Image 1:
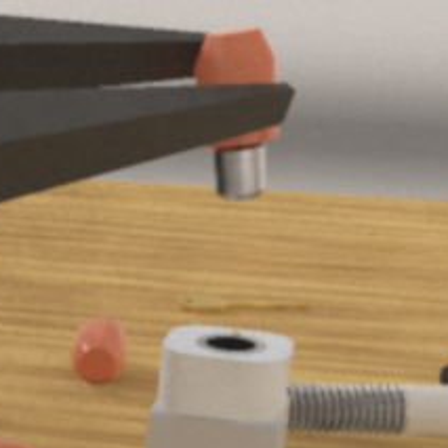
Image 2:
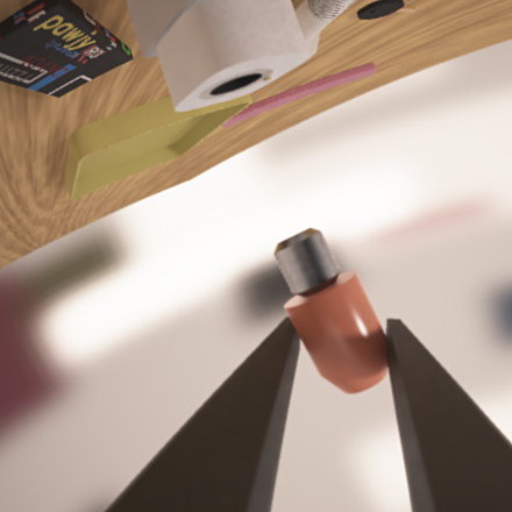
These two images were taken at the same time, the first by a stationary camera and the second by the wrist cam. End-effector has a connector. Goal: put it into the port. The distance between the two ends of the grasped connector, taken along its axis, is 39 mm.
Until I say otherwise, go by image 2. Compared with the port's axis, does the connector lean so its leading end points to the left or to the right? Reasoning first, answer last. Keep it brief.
Leading end at (293, 234)
30 mm back along its center line: (348, 347)
If it were straight, that would be at (336, 347)
The difference has a component of 10.6 px to the right
At about 4.07 px/mm, that's 10.6 / 4.07 = 2.6 mm
Its rear end leans asin(2.6 / 30) = 5° that way, so its leading end points to the left
Answer: left
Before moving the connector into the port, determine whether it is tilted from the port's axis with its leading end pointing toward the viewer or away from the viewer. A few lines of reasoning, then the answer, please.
Leading end at (293, 234)
30 mm back along its center line: (348, 347)
If it were straight, that would be at (336, 347)
The difference has a component of 6.4 px toward the viewer
At about 1.65 px/mm, that's 6.4 / 1.65 = 3.9 mm
Its rear end leans asin(3.9 / 30) = 7° that way, so its leading end points away from the viewer
Answer: away
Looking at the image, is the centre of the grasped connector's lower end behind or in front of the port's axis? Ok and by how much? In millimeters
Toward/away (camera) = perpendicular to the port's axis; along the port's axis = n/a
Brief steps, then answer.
Image 2: leading end at (293, 234), port at (236, 84)
Image 1: leading end at (241, 197), port at (230, 343)
Let g be the gap along the axis, d the offset away from image 2's camera, and s the offset to the right in image 2
s ≈ 0.9 mm
In image 2 it looks 36.4 mm out along the axis: 0.98 g + 0.22 d = 36.4
In image 1 it looks -1.6 mm across the axis (right is positive): 0.87 d - 0.48 s = -1.6
Solving: g = 37.4 mm, d = -1.3 mm
Answer: 1.3 mm in front
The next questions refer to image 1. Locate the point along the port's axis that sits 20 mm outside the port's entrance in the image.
(239, 267)
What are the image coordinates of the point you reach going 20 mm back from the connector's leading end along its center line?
(237, 114)
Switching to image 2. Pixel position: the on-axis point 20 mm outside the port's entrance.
(263, 164)
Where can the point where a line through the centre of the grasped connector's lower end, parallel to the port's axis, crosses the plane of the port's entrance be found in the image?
(239, 81)
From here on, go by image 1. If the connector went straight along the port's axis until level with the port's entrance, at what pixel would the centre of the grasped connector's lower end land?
(224, 343)
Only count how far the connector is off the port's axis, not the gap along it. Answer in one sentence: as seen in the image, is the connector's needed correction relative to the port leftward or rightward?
Its needed correction is rightward.
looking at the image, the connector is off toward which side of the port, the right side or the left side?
the left side
